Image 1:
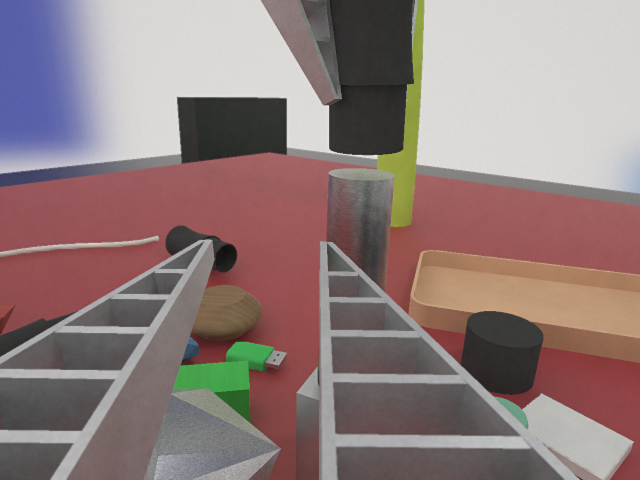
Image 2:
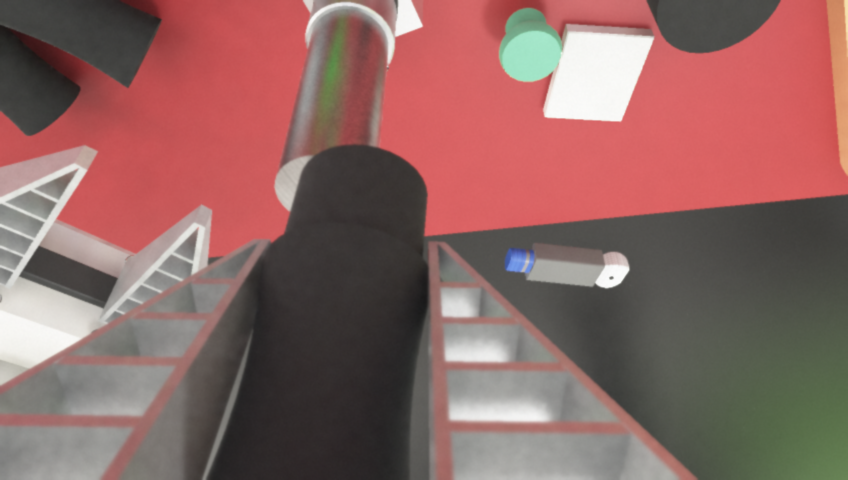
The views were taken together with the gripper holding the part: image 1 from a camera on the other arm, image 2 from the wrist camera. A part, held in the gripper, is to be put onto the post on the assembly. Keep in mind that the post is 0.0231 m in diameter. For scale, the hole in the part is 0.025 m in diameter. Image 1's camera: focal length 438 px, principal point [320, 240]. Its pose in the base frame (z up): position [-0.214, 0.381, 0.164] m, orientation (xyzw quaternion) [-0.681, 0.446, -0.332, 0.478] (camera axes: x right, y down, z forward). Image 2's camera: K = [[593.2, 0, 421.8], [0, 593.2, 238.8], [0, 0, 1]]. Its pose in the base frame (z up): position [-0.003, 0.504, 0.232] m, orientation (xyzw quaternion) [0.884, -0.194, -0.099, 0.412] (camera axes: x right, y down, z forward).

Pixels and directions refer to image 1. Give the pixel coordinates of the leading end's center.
[365, 148]
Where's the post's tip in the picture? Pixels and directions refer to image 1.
[361, 173]
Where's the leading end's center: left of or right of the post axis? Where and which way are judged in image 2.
Right
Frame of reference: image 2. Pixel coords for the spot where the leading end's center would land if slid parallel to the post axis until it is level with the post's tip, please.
[366, 168]
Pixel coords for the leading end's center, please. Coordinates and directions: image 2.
[363, 192]
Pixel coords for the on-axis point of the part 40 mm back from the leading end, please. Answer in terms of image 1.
[369, 30]
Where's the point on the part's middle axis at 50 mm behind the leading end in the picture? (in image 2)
[323, 416]
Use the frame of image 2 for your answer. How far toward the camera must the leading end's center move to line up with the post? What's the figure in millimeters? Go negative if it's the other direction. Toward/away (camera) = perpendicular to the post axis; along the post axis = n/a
-9.4
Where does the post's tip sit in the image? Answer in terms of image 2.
[325, 192]
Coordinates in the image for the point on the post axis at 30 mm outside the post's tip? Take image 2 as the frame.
[307, 300]
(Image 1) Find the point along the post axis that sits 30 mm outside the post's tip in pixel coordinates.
[366, 83]
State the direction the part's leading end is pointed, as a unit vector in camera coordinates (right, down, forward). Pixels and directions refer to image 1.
[0.01, 0.93, 0.36]
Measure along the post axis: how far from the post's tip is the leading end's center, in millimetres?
7.2 mm
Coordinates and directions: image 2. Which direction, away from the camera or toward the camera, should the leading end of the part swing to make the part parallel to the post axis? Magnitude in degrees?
Away, 1°
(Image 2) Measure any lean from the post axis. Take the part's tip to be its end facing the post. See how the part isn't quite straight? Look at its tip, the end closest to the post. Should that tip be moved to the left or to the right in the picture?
Left
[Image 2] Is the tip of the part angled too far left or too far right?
Too far right
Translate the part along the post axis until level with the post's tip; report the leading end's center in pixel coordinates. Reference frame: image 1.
[364, 168]
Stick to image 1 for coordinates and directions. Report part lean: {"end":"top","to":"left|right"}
{"end":"top","to":"left"}
